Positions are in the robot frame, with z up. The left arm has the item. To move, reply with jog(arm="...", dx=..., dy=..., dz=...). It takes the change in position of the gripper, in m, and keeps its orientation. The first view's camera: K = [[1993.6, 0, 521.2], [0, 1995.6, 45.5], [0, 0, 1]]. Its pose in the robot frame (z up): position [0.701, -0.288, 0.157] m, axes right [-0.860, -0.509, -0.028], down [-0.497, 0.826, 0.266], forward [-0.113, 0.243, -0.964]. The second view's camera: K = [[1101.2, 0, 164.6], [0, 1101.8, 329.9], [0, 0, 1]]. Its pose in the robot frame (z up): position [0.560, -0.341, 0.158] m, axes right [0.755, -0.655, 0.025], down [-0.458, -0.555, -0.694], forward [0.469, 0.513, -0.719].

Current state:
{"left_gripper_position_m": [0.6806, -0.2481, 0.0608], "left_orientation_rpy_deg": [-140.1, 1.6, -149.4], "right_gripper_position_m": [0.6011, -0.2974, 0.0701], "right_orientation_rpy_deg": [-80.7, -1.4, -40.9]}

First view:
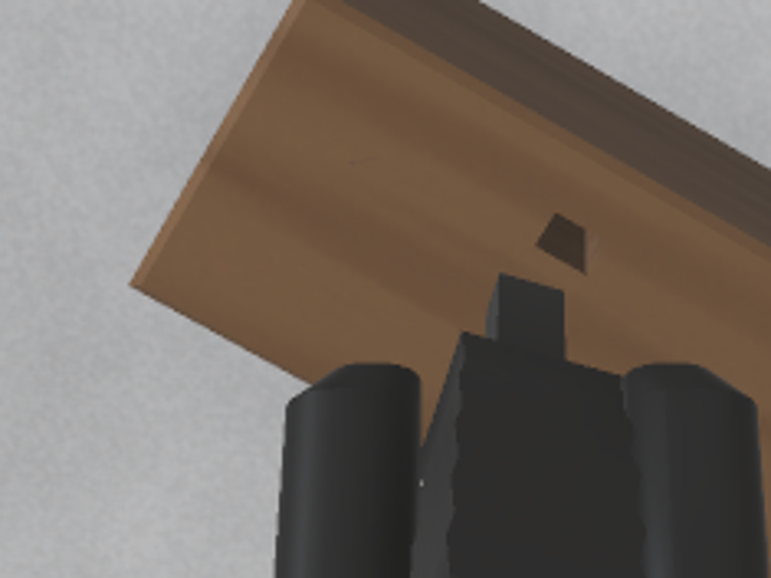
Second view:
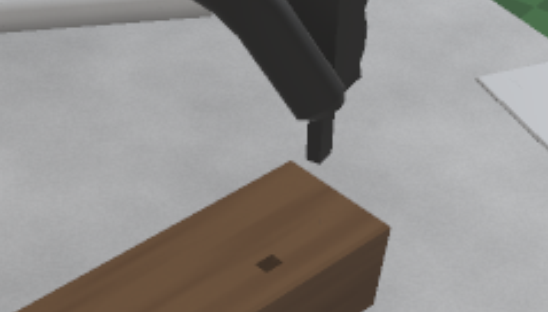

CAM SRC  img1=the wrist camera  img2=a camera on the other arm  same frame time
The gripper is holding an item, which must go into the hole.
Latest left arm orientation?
[-140.1, 1.6, -149.4]

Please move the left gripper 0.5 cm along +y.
jog(arm="left", dx=0.0000, dy=0.0050, dz=0.0000)
